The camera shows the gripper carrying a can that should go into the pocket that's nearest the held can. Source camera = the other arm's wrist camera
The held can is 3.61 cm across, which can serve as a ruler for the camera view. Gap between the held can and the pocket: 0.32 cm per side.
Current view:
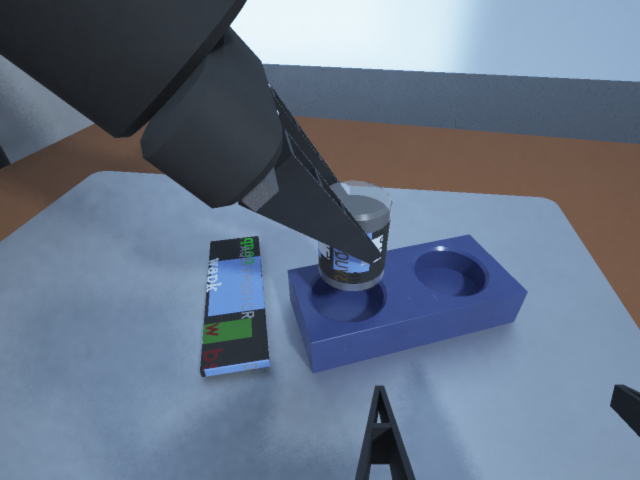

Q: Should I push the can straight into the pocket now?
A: Yes. It's lined up and straight, so push it straight in.
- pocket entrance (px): [347, 291]
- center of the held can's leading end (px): [351, 270]
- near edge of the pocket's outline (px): [345, 319]
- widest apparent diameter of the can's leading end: 58 px
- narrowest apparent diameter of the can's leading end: 38 px
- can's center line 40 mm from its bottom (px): [354, 209]
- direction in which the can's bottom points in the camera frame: [0.02, 0.79, 0.61]
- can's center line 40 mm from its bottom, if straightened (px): [354, 210]
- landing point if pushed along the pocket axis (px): [349, 291]
